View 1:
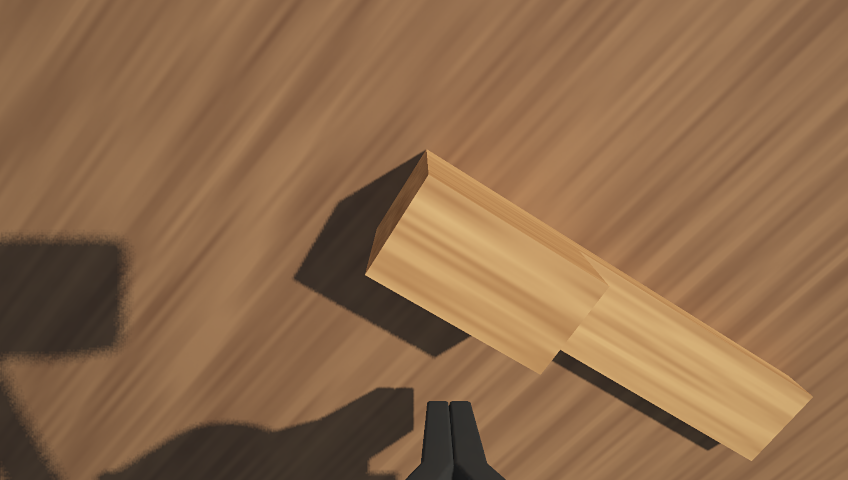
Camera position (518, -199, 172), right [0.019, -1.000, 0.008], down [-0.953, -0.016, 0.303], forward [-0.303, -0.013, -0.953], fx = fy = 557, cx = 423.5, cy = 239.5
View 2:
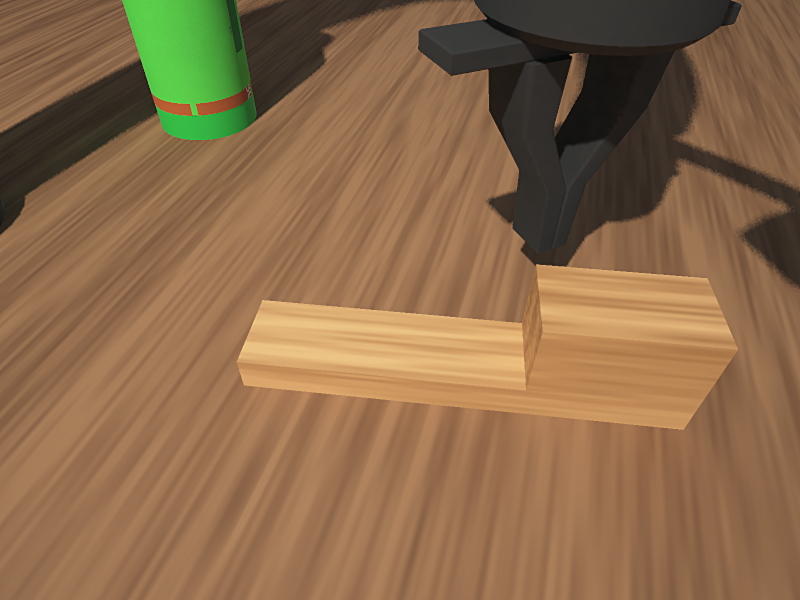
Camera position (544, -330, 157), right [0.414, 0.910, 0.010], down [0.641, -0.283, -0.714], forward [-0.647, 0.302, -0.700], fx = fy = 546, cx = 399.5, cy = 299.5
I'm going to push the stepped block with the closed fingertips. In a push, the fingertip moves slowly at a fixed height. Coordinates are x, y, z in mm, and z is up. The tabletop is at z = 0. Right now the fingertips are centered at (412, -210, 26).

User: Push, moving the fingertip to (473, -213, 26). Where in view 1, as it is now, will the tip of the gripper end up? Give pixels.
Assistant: (465, 239)

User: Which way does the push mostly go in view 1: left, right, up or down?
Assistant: up

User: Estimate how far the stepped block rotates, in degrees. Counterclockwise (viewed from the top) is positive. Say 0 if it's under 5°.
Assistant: -20
